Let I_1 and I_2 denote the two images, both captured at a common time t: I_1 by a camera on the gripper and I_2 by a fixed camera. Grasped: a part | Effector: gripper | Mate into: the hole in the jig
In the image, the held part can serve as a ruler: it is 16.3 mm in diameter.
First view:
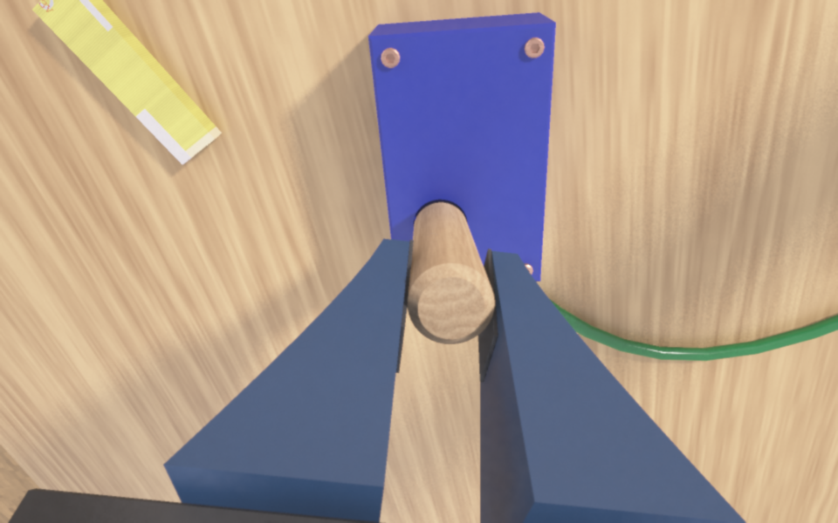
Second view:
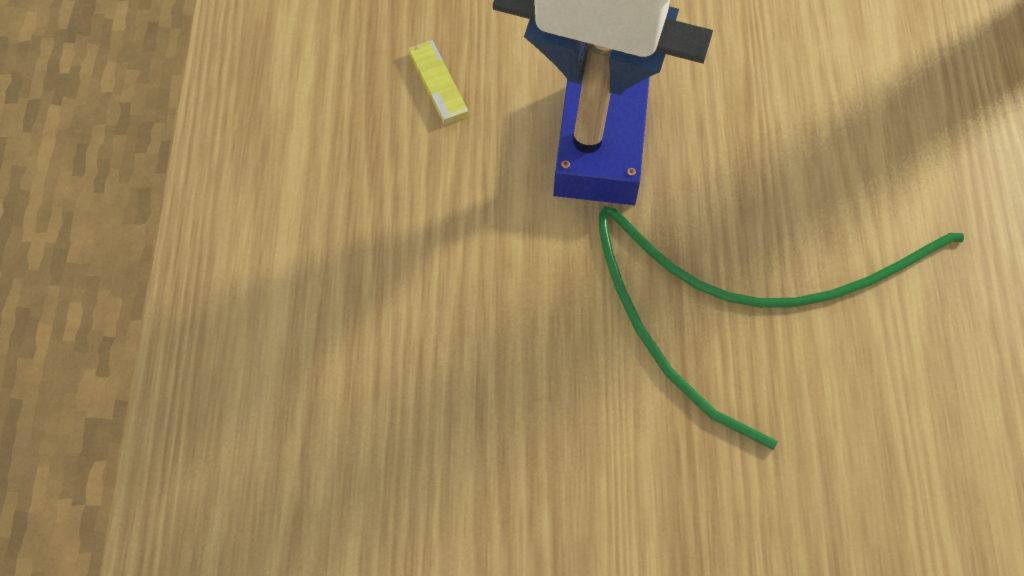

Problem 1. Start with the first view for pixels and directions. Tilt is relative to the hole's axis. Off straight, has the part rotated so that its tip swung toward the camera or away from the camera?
Away from the camera

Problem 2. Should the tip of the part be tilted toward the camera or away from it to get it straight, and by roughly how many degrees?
Toward the camera, 15°

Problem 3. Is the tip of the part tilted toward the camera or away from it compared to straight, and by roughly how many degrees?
Away from the camera, 15°

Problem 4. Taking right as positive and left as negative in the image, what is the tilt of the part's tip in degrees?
-2°

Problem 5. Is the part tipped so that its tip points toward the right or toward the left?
Its tip points toward the left.
